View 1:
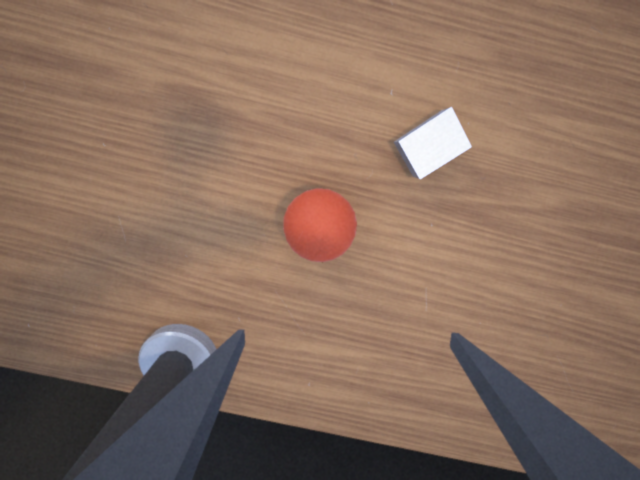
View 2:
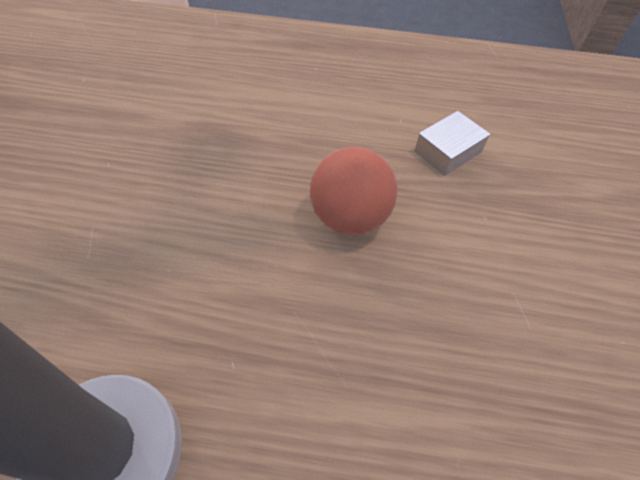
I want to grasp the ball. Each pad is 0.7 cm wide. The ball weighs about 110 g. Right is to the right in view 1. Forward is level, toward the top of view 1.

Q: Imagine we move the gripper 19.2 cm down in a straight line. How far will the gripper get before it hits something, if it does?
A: About 16.4 cm
